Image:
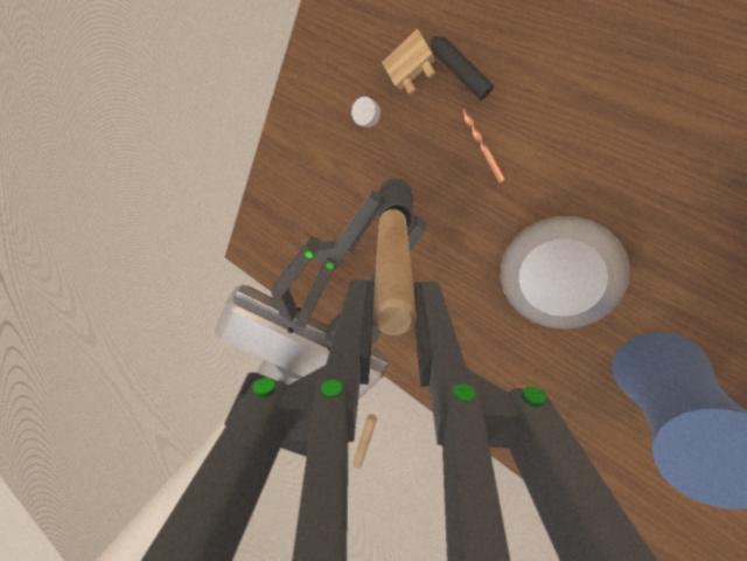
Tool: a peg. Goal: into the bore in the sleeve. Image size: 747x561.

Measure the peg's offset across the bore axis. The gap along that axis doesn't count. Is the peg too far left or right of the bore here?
left
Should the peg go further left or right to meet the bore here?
right
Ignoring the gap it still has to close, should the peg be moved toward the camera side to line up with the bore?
No
